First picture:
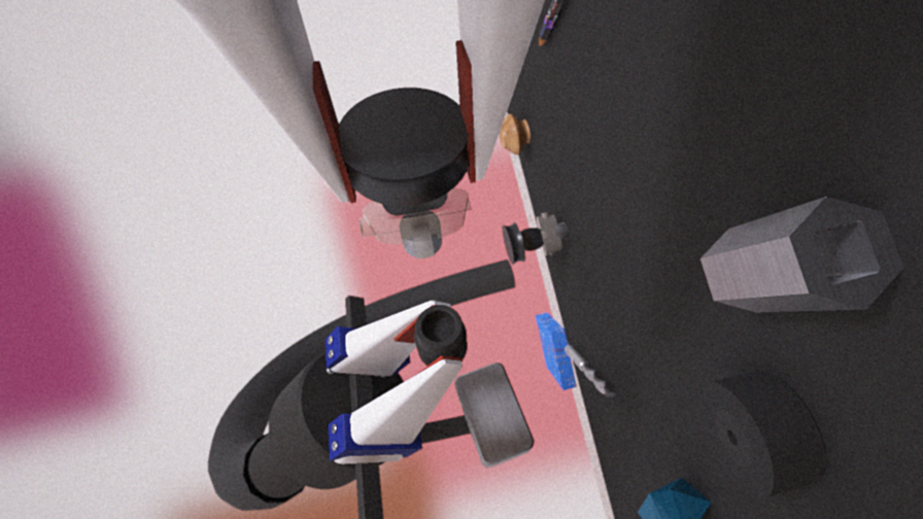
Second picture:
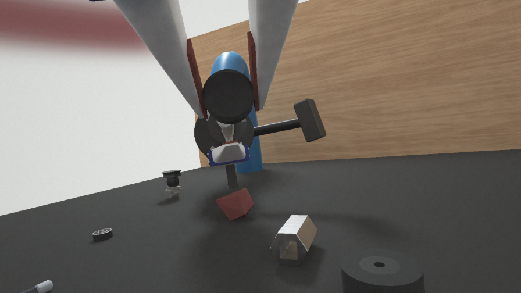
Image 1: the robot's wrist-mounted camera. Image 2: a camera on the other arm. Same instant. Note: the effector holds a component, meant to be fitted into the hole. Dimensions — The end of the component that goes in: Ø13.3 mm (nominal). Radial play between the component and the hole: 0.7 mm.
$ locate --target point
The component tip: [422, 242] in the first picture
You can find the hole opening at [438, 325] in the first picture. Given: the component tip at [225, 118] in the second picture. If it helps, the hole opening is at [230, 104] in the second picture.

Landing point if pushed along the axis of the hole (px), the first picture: [435, 315]
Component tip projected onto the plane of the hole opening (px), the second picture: [220, 104]
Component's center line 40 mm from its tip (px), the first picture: [407, 155]
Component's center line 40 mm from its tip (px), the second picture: [227, 124]
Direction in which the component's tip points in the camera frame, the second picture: [0.08, -0.03, -1.00]
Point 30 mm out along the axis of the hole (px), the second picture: [231, 112]
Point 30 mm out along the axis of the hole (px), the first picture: [432, 290]
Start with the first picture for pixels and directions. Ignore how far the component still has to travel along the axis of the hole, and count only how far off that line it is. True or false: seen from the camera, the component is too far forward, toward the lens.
False
